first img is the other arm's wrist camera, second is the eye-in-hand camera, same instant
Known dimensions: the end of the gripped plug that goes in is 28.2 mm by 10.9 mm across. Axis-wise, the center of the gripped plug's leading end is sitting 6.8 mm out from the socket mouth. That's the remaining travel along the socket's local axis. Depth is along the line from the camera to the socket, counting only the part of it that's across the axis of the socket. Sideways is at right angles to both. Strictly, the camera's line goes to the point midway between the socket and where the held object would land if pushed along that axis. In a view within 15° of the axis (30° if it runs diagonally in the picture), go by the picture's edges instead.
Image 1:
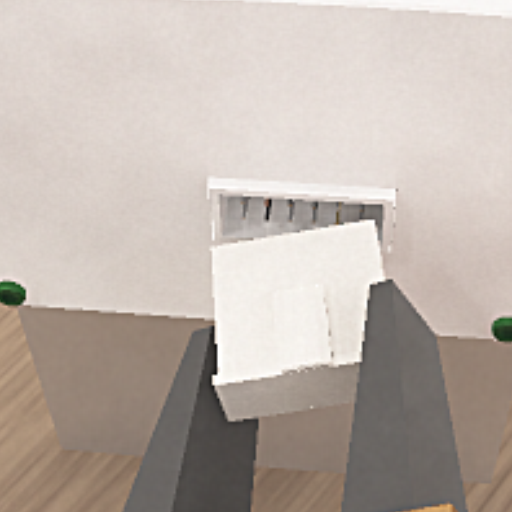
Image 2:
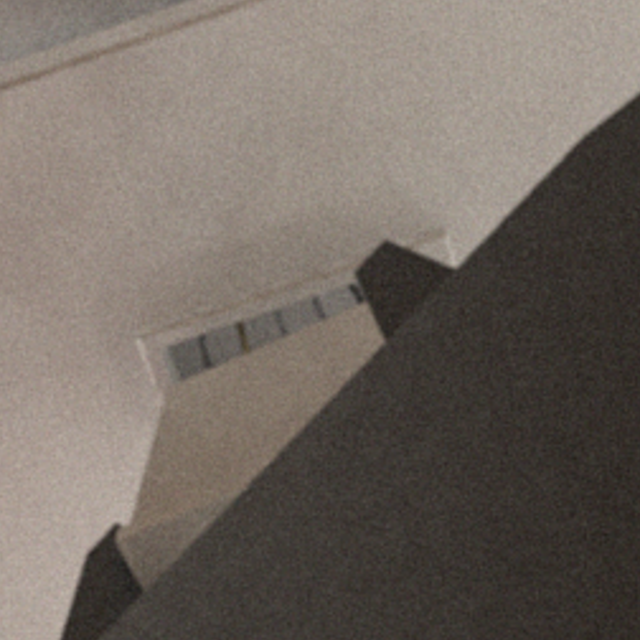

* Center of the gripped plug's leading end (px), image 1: [297, 251]
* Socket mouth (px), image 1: [301, 221]
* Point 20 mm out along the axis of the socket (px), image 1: [290, 312]
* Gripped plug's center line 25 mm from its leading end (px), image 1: [310, 371]
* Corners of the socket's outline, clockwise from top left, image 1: [218, 194], [384, 205], [381, 247], [222, 236]
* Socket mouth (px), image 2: [314, 354]
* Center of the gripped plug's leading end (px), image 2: [324, 377]
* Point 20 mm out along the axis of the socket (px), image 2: [346, 434]
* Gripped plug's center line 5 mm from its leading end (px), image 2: [322, 400]
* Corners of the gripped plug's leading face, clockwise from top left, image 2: [168, 386], [435, 270], [485, 369], [219, 478]
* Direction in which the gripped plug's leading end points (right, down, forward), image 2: [0.14, -0.27, 0.95]
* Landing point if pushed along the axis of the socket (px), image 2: [314, 353]
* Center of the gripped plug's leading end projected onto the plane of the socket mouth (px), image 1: [301, 221]

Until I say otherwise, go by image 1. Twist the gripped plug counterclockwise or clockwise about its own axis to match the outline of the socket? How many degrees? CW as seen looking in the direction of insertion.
Clockwise, 9°

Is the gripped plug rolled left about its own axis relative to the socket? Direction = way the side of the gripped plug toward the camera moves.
Yes

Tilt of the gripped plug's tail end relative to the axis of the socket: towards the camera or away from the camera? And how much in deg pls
Towards, 1°

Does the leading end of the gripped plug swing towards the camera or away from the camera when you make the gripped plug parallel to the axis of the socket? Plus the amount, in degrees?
Towards, 1°

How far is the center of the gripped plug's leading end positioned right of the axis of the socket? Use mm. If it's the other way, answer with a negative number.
0.0

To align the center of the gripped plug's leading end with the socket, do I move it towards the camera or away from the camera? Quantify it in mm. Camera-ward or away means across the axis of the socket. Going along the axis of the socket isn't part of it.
Towards, 0.1 mm

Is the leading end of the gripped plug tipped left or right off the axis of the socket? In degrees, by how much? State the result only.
Left, 10°

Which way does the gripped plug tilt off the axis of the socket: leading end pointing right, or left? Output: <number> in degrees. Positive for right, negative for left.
-10

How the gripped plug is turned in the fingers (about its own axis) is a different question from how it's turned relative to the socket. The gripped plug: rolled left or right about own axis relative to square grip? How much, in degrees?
Right, 21°
